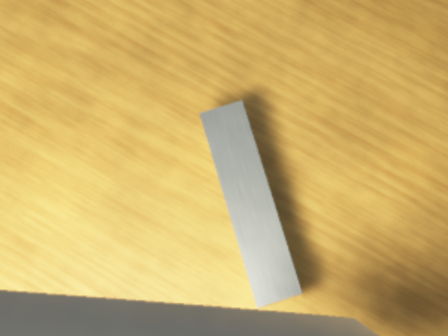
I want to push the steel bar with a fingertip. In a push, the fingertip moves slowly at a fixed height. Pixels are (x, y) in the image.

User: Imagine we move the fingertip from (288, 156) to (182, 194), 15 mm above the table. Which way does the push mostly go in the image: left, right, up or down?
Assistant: left

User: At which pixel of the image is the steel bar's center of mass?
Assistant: (251, 204)

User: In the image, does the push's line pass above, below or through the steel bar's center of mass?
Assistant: Above it

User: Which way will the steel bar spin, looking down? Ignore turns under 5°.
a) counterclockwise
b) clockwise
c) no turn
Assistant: a
